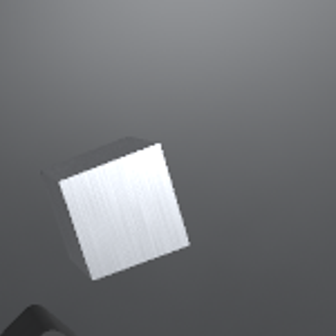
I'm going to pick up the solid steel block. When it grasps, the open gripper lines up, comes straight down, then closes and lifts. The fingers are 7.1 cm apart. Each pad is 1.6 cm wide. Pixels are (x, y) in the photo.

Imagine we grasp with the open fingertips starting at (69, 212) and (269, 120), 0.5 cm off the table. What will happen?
A finger hits the solid steel block on the way in.
